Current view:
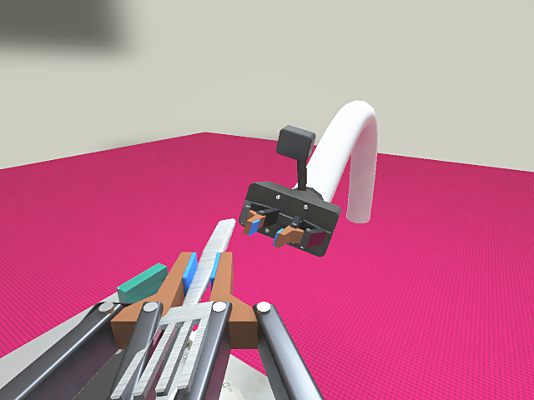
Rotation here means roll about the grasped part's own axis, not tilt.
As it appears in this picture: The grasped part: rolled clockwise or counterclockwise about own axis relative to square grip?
Counterclockwise
